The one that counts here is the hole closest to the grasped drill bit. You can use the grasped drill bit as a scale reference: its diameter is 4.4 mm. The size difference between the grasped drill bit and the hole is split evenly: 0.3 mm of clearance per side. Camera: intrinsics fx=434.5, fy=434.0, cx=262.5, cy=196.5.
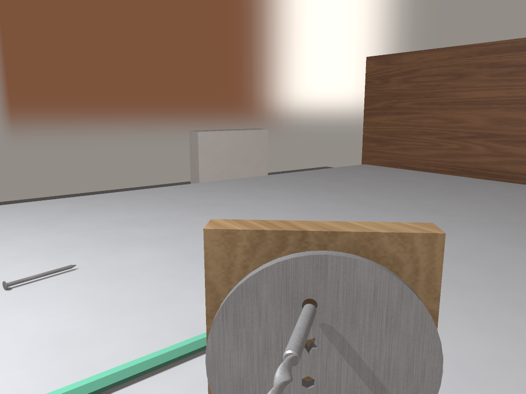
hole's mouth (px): (309, 305)
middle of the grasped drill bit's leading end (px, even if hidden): (310, 309)
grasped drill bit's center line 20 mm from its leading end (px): (298, 340)
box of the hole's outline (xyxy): [302, 298, 317, 313]
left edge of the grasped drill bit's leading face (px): (304, 309)
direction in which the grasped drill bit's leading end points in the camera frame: [0.27, -0.18, 0.95]
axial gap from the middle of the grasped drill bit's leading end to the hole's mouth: 1.5 mm
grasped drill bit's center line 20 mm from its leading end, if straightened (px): (312, 342)
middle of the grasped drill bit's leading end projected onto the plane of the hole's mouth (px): (309, 307)

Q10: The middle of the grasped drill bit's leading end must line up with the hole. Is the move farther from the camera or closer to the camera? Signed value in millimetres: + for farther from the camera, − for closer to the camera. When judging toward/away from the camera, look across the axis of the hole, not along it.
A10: -0.6

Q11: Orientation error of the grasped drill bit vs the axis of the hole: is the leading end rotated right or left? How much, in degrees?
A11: 11° right

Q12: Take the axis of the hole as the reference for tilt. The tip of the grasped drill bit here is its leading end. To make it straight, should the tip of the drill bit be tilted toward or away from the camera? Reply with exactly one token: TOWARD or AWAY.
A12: TOWARD

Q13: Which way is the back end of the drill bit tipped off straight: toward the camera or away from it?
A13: The back end is tipped toward the camera.
